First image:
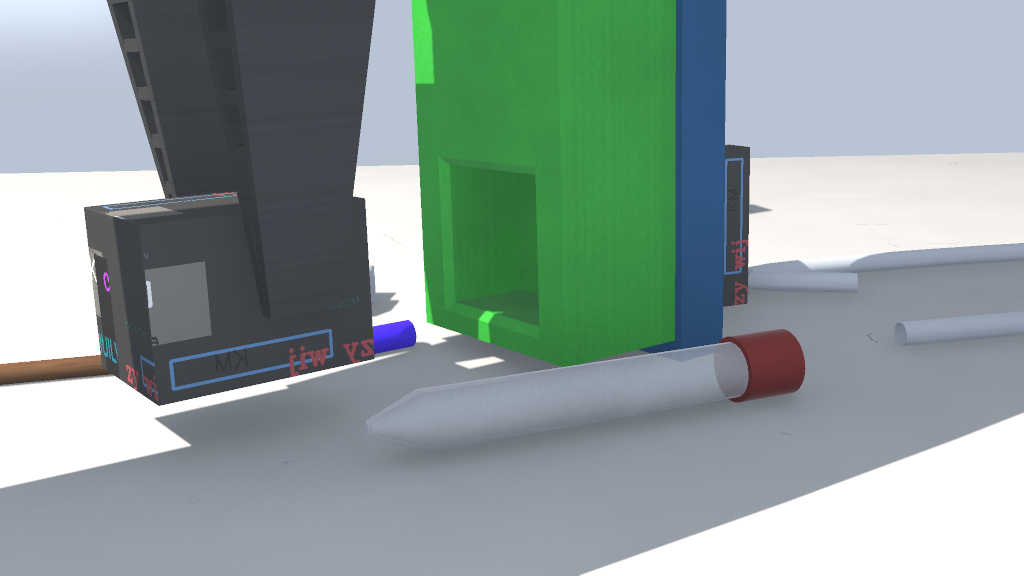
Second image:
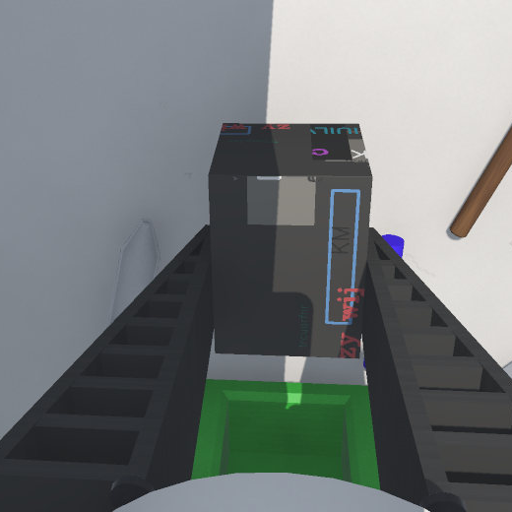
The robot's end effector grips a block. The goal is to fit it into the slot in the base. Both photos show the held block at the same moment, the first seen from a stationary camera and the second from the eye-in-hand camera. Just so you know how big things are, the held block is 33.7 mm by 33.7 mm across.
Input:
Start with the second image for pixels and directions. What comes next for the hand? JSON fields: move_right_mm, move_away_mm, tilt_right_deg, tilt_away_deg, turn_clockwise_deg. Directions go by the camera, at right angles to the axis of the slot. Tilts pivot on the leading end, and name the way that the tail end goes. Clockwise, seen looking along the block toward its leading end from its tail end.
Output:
{"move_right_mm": 0.0, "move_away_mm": 0.0, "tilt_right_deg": 0, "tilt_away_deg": 0, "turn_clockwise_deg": 0}
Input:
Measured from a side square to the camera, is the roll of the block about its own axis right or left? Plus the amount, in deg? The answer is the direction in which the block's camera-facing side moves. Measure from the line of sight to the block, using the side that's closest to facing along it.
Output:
0 degrees
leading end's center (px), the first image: [331, 268]
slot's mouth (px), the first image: [486, 243]
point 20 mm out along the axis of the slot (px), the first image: [415, 255]
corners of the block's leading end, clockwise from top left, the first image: [291, 185], [365, 198], [374, 359], [302, 329]
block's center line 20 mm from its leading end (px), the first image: [244, 282]
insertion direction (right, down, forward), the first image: [0.80, -0.15, 0.58]
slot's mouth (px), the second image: [285, 439]
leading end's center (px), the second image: [287, 315]
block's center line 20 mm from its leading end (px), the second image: [288, 246]
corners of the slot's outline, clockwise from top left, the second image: [228, 394], [344, 399], [353, 492], [216, 484]
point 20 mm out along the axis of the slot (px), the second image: [286, 382]
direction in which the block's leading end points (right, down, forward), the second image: [0.03, 0.90, 0.44]
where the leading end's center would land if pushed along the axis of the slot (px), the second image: [285, 439]
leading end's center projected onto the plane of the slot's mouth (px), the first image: [486, 244]
